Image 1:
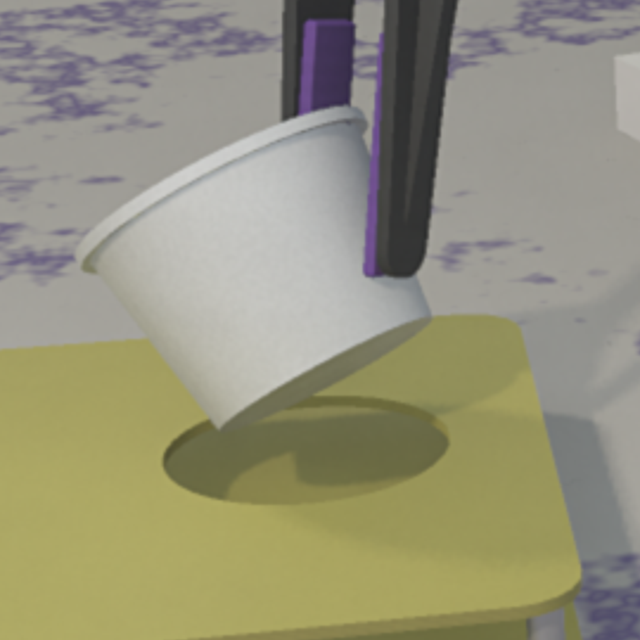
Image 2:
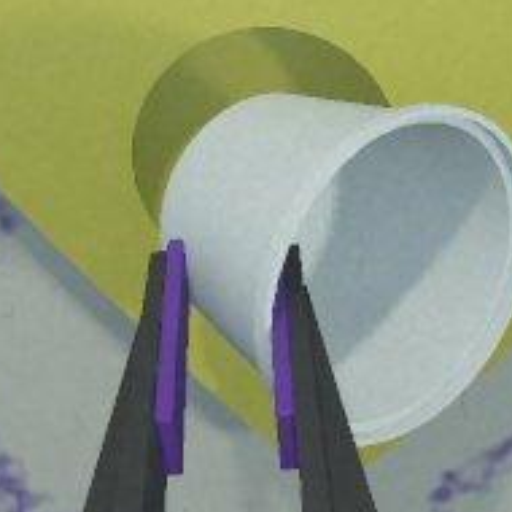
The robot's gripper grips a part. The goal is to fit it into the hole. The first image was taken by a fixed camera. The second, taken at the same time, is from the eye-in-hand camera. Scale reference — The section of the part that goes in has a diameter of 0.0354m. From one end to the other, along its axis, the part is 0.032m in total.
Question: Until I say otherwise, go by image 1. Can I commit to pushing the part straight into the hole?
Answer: Not yet. Swing the part's rear end 23° right and 27° towards the camera, pivoting on its leading end. Move the part 4 mm left and 3 mm towards the camera. Then slide it straight in.

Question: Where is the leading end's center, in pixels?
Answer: x=327, y=374

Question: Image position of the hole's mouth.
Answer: x=307, y=447

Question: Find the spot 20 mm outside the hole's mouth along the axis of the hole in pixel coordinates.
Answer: x=295, y=321

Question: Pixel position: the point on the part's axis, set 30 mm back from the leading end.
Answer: x=228, y=198

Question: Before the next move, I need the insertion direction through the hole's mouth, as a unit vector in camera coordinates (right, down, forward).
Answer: [0.00, 0.93, 0.37]

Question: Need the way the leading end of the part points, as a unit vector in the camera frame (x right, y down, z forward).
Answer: [0.49, 0.87, 0.01]

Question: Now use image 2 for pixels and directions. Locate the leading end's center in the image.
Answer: x=261, y=208

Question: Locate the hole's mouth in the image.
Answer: x=266, y=158

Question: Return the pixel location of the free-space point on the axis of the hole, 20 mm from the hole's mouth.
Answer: x=268, y=201

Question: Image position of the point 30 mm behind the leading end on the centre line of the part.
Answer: x=399, y=276

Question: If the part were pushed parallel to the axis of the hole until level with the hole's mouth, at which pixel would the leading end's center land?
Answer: x=260, y=185

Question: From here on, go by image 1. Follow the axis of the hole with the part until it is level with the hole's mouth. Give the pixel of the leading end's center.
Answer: x=332, y=438
